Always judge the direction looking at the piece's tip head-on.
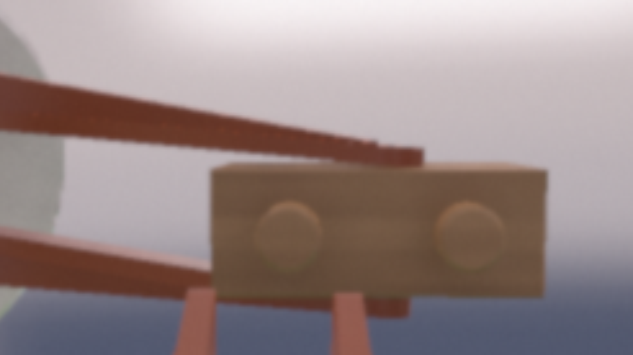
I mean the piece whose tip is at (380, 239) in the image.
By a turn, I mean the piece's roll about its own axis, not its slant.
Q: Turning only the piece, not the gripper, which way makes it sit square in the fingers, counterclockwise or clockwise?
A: Clockwise
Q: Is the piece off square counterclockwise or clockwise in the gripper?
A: Counterclockwise
